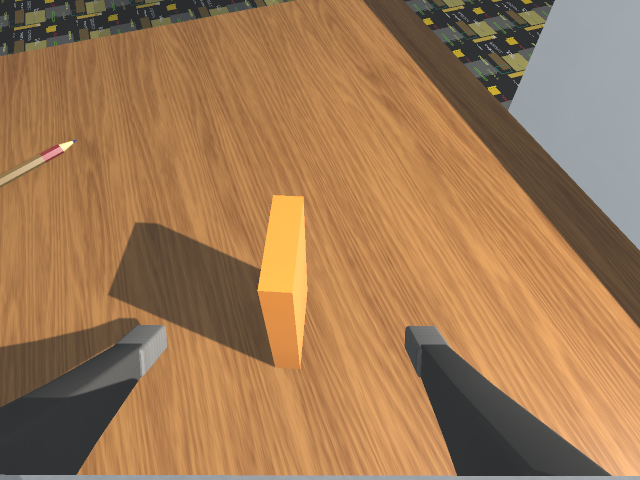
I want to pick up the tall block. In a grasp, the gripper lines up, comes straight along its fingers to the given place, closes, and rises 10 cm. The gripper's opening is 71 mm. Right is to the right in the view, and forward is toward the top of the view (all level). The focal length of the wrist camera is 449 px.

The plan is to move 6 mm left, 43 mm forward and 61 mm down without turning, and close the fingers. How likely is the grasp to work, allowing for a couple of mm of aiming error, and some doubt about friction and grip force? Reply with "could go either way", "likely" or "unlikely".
likely

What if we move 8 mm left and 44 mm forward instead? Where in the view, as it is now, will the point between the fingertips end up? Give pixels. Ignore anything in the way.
[269, 221]

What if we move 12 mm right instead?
[324, 337]
